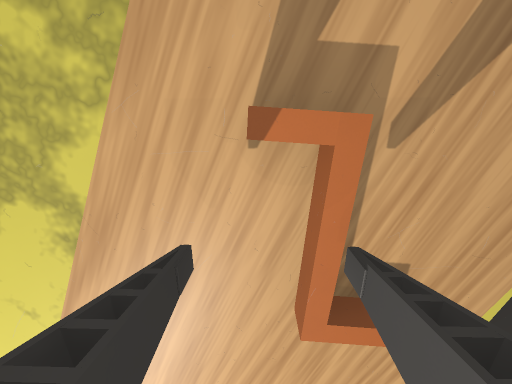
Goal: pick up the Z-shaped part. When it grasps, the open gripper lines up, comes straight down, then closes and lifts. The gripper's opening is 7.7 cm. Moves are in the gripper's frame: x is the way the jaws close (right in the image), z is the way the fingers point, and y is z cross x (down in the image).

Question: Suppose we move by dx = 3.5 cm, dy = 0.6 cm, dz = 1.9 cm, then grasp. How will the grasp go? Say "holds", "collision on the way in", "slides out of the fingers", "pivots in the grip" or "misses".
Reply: holds

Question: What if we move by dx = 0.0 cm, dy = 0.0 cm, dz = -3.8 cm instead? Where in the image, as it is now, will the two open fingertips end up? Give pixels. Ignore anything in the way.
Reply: [153, 328] and [395, 333]

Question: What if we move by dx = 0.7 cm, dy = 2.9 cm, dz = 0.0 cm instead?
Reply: [209, 302] and [351, 304]

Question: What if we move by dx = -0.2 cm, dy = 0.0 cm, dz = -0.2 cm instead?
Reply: [187, 259] and [342, 261]

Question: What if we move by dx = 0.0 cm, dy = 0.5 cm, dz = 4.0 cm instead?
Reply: [212, 229] and [321, 230]

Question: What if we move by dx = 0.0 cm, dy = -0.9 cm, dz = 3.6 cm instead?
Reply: [209, 213] and [324, 214]

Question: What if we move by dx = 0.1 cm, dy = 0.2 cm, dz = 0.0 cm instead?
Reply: [194, 260] and [346, 262]
